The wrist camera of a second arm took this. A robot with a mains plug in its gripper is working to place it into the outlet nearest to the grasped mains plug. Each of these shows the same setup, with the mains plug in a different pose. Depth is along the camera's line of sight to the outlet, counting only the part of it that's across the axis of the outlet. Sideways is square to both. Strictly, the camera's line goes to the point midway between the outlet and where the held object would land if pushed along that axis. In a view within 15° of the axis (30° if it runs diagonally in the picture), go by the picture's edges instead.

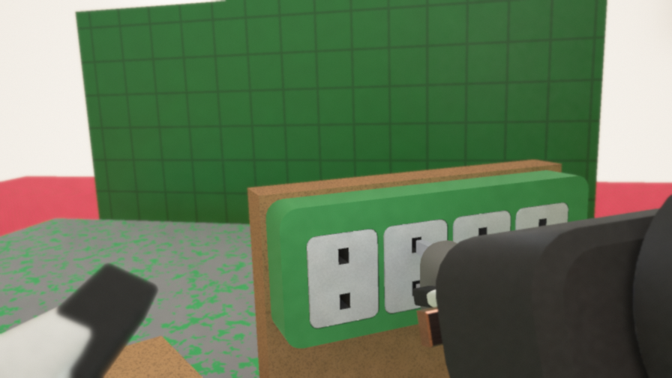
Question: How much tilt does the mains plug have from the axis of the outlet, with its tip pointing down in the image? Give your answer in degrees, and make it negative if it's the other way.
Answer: 0

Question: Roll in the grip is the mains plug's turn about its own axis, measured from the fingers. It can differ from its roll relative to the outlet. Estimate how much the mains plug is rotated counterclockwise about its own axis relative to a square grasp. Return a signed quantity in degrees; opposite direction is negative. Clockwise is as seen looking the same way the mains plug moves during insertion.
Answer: 0

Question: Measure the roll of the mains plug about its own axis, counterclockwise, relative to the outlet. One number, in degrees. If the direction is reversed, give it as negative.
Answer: 0

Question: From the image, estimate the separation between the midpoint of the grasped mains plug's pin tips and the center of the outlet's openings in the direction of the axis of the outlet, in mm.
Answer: 2

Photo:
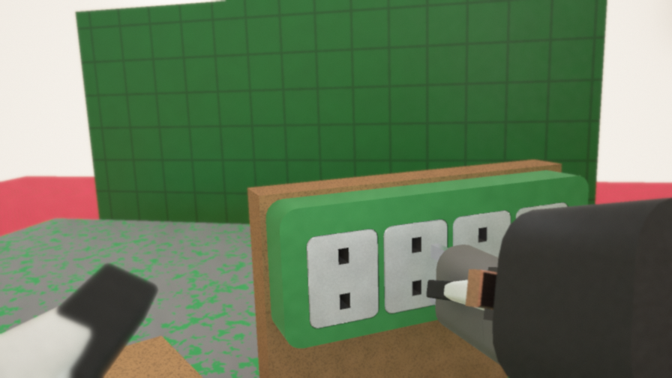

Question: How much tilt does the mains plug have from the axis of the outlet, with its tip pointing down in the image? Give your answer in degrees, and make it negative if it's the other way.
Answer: 0

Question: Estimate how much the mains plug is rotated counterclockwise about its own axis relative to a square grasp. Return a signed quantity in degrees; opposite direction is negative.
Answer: 17

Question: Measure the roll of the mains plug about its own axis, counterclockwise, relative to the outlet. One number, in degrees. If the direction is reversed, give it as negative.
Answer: -1

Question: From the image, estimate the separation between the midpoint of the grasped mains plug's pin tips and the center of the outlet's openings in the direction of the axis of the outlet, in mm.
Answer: 12

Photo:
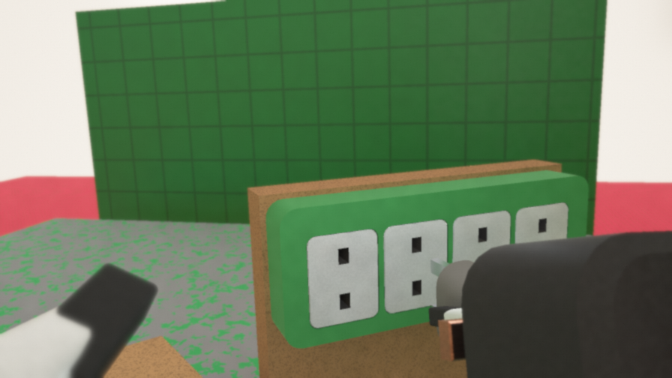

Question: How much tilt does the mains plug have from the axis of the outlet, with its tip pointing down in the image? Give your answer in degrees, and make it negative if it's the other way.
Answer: 0

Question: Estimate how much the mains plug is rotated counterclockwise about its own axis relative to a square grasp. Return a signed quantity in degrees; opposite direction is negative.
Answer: 7

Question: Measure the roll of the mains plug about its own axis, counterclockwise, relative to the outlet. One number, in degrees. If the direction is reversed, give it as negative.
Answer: 2

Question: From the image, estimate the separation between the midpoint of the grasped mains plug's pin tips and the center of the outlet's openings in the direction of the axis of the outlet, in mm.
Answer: 19
